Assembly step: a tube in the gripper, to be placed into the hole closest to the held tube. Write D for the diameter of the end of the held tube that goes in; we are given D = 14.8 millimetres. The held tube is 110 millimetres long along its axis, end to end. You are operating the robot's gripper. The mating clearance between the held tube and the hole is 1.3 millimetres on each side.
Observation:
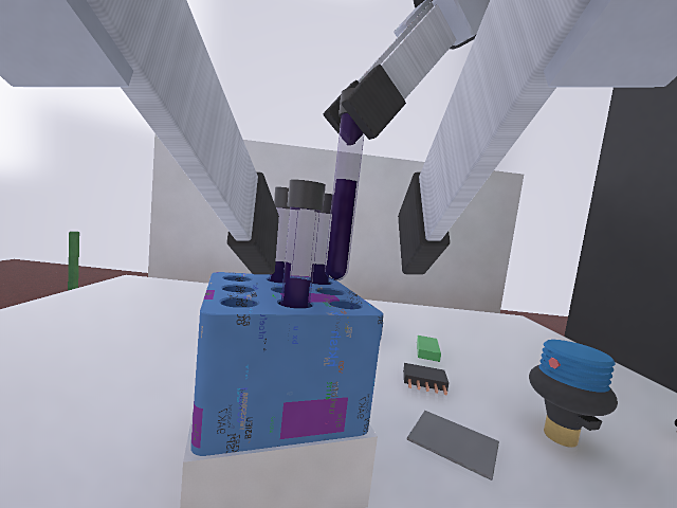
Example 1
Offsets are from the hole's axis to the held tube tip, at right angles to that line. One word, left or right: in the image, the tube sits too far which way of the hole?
right

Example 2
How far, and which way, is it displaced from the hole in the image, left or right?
2.0 mm right
